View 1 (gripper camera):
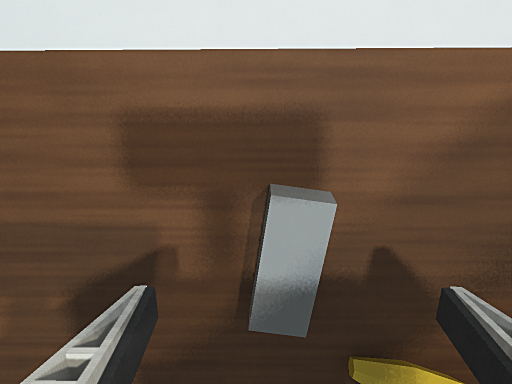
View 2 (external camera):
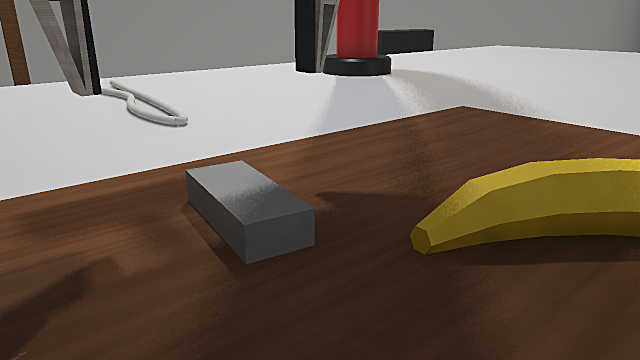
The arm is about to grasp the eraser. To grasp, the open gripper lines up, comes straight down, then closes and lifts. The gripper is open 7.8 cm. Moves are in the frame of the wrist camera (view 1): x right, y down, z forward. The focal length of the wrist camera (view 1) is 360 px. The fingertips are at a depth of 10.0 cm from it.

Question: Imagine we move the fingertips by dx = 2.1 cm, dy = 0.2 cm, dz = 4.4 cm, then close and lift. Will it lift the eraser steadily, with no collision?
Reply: Yes.

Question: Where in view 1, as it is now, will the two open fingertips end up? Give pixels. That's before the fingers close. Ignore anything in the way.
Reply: (239, 272) and (435, 272)

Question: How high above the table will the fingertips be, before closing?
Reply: 0.8 cm
